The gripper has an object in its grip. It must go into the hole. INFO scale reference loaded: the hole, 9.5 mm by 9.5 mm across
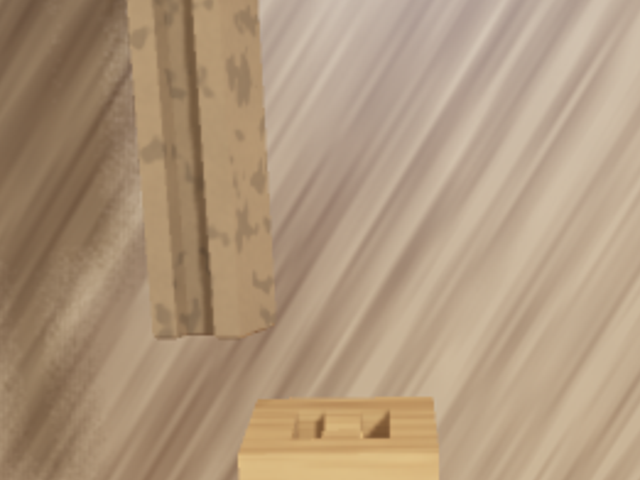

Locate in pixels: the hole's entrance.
(341, 423)

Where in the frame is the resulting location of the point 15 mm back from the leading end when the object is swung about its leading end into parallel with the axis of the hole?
(207, 178)

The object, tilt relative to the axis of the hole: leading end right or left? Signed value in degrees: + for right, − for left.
0.8

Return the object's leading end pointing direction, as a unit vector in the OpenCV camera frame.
[0.04, 0.98, 0.21]

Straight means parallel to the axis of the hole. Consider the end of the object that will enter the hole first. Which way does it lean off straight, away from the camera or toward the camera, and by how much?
Toward the camera, 5.6°

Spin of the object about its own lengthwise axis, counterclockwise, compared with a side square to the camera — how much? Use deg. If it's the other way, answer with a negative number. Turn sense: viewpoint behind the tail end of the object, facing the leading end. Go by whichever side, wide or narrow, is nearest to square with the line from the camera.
-25.3

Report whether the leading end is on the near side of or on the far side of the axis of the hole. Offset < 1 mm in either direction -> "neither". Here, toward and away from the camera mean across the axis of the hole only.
Far side

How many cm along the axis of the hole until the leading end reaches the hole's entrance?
0.91 cm

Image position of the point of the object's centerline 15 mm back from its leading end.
(205, 178)

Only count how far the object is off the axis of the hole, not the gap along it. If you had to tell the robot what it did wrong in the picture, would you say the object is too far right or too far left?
I'd say it's too far left.

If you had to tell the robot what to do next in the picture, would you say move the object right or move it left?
I'd say move it right.

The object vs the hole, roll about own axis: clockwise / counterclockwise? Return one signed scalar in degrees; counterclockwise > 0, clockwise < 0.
-17.1

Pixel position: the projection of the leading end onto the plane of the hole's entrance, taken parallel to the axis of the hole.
(221, 420)
